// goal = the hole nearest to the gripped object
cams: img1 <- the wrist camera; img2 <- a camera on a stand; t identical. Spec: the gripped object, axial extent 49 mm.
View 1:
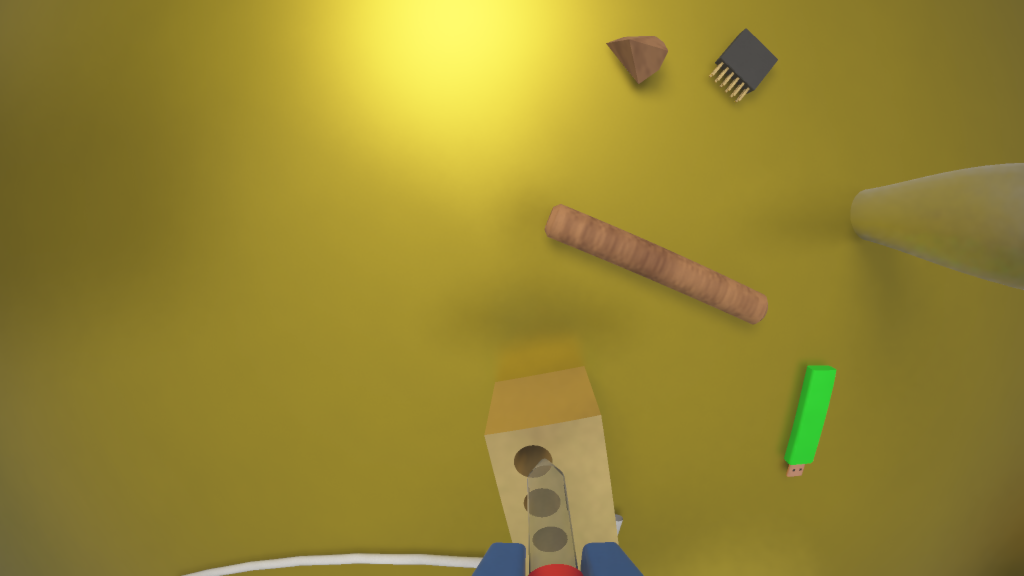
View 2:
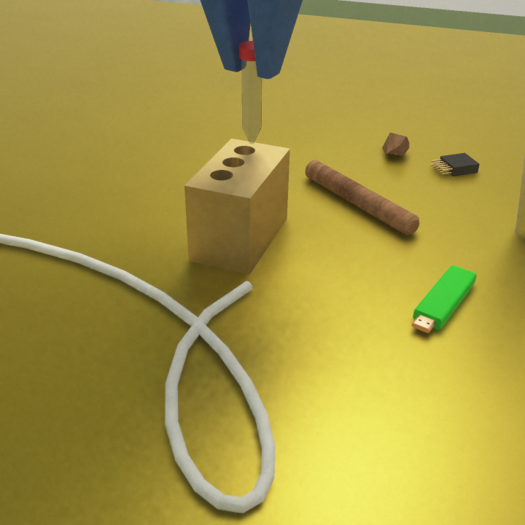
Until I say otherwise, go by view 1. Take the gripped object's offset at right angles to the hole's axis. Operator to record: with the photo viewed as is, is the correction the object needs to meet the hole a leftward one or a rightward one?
Leftward

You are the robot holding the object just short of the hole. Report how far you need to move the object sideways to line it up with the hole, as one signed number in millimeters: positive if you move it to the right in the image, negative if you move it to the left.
-3.0 mm

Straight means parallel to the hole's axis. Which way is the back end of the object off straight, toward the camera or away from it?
Away from the camera, by 3°.

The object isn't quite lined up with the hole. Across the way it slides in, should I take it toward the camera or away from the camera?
away
